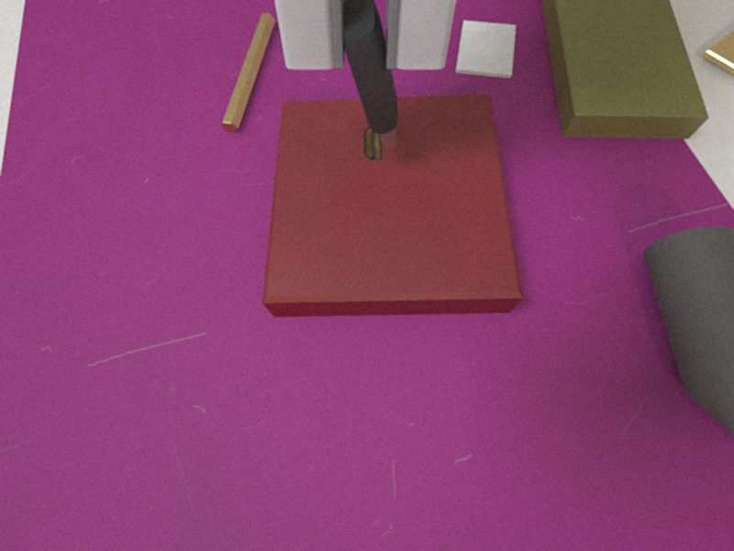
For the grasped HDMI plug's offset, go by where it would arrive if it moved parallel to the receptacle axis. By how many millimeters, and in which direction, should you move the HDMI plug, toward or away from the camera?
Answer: 5.5 mm away from the camera
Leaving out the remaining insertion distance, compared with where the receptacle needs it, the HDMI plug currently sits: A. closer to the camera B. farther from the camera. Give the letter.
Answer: A
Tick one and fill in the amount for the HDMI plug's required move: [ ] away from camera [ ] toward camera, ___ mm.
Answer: Away from camera, 5.5 mm
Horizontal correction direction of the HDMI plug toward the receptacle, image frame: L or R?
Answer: L
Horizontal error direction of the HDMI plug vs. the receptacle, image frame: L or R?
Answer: R
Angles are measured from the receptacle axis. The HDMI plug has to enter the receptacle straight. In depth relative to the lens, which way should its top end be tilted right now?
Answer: Away from the lens
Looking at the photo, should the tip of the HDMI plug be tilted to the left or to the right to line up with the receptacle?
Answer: To the left.
